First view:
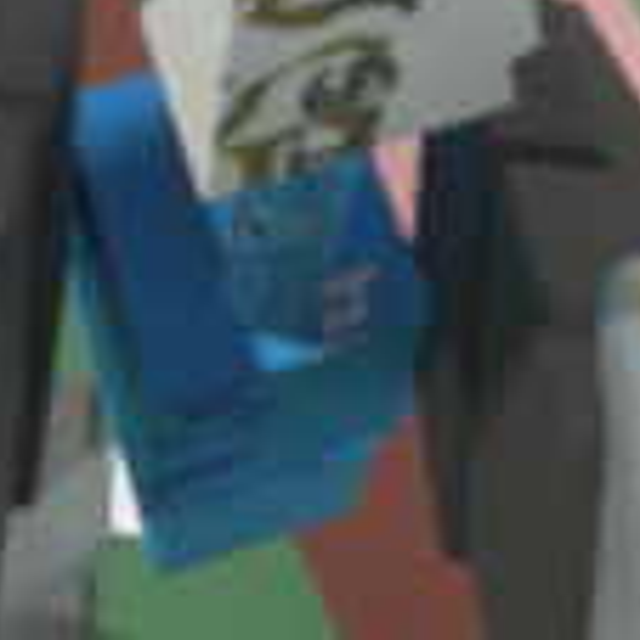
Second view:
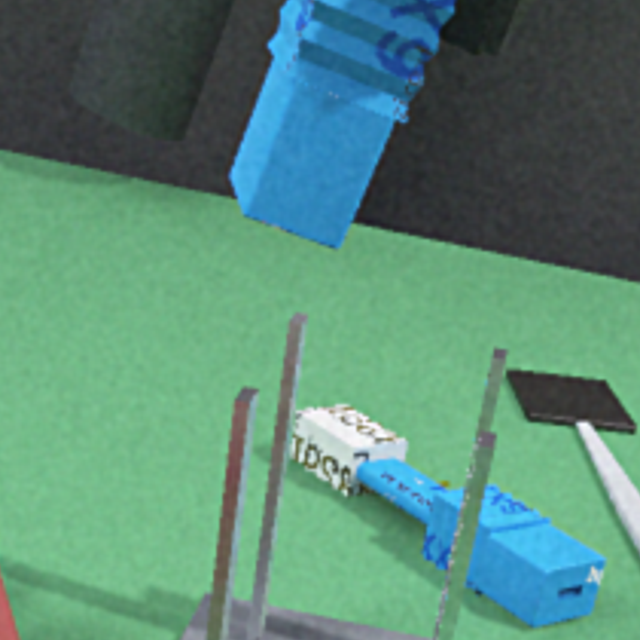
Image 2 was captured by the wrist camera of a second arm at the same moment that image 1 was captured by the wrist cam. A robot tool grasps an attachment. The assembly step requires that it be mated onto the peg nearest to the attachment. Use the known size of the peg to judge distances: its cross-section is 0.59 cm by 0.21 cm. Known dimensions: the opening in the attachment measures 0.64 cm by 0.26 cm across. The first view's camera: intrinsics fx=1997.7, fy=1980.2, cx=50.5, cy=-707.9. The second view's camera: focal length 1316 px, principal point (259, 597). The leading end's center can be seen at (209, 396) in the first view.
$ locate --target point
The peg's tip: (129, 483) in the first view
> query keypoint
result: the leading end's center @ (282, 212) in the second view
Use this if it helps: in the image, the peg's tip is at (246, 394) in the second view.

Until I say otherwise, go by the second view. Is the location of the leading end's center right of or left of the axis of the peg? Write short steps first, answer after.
Leading end at (282, 212), peg at (246, 394)
Gap along the axis ≈ 23.6 mm
Pushed straight on, it lands at (259, 396)
Its miss has a component of 12.6 px right
Scale that way ≈ 7.66 px/mm
Offset = 12.6 / 7.66 = 1.6 mm
So: Right
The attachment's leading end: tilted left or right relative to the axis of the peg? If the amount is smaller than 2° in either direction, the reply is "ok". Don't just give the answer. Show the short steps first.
Leading end at (282, 212)
20 mm back along its center line: (348, 49)
If it were straight, that would be at (305, 36)
The difference has a component of 44.4 px right
At about 8.69 px/mm, that's 44.4 / 8.69 = 5.1 mm
Its back end leans asin(5.1 / 20) = 15° that way, so its leading end points left
So: Left
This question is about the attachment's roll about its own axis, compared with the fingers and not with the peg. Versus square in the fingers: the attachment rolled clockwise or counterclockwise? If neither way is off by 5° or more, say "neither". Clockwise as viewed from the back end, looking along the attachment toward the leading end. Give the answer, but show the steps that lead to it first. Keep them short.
Across its leading end, its midline runs from (235, 195) to (329, 229)
Square in the fingers, that would run from (236, 190) to (328, 235)
So it's rolled about 23° counterclockwise
So: Counterclockwise
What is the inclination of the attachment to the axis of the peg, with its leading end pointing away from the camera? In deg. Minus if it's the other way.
2
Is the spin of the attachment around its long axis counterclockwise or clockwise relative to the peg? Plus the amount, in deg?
Counterclockwise, 20°
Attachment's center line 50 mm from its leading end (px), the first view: (264, 79)
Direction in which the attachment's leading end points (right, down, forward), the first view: [0.01, 0.68, 0.73]
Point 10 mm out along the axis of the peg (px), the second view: (256, 319)
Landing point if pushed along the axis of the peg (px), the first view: (106, 483)
